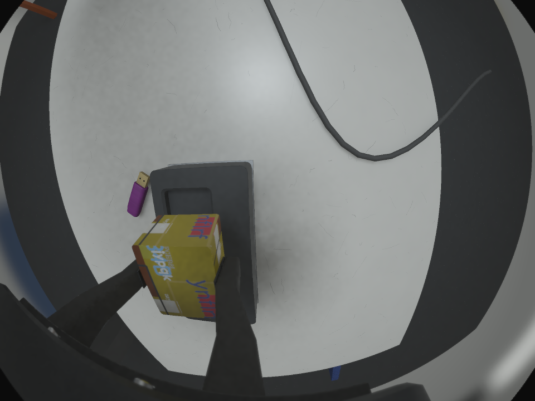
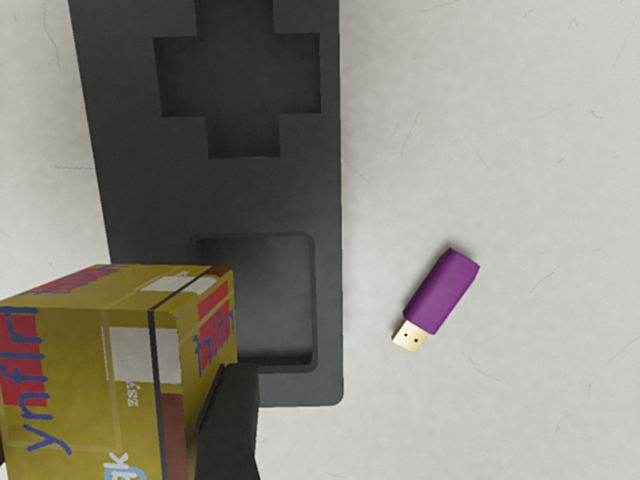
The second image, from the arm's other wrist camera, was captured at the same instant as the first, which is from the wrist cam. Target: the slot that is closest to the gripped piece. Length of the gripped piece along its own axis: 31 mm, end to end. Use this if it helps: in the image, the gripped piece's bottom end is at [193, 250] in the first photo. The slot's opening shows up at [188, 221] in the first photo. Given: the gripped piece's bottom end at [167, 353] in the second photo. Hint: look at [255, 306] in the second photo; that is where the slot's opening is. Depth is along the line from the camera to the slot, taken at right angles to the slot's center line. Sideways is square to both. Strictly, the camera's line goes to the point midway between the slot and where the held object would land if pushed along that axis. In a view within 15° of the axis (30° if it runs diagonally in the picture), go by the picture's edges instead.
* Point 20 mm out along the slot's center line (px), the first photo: [178, 232]
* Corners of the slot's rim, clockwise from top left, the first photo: [162, 191], [208, 190], [215, 250], [172, 247]
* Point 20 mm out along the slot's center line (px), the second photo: [245, 334]
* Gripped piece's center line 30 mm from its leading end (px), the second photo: [92, 426]
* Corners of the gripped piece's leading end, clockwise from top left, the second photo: [90, 263], [232, 266], [241, 440], [109, 431]
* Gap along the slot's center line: 36.6 mm
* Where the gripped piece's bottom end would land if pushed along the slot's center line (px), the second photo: [205, 297]
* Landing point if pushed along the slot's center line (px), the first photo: [209, 226]

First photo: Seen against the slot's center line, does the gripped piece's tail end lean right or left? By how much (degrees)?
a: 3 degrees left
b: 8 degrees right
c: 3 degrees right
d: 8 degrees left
b

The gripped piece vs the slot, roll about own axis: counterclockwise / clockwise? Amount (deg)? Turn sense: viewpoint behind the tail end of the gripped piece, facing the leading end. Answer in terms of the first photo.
Clockwise, 1 degree

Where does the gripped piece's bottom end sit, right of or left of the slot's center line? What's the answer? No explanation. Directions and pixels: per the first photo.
Right

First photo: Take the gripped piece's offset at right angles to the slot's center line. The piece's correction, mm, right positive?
-14.7 mm

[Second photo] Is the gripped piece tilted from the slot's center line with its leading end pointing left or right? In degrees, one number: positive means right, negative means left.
7

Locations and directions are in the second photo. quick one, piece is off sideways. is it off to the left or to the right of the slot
to the left

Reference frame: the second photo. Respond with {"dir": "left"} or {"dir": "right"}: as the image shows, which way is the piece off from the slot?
{"dir": "left"}
